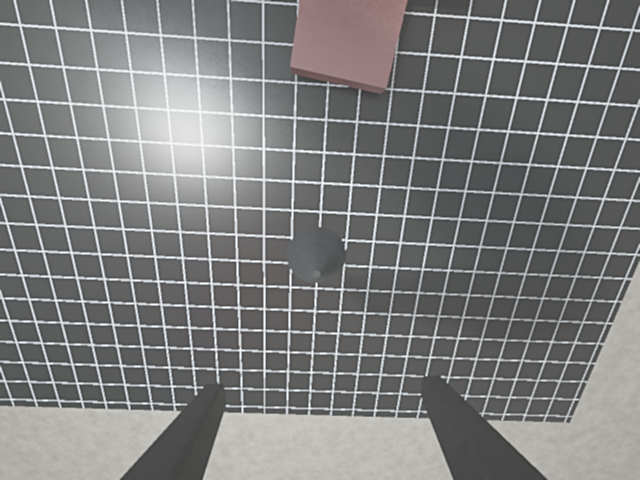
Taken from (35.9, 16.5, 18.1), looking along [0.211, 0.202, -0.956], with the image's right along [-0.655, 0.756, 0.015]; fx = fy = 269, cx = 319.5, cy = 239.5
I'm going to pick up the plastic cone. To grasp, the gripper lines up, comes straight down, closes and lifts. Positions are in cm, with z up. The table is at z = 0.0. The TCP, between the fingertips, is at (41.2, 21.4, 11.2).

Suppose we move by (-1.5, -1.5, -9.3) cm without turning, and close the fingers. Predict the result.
The fingers miss it, and close on air.
